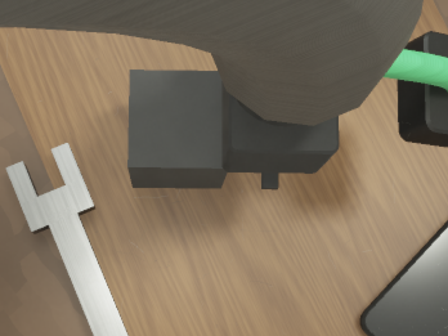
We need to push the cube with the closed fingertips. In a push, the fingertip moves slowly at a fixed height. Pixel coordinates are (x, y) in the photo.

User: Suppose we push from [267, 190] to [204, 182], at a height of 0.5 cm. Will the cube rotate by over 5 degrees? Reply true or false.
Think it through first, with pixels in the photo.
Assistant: In the photo, it goes mostly left.
The center of mass is at [178, 132]. Projected to the push's height, it's at [177, 143].
The push's line passes below the center of mass.
Pushing left, below the center of mass, turns it clockwise.
Answer: true
